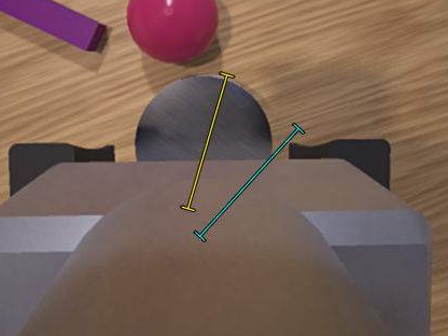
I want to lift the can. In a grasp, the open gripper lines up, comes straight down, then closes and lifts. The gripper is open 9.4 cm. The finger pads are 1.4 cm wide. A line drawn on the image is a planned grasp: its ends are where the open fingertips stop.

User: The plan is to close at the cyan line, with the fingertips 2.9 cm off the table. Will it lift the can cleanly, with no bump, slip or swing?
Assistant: No.
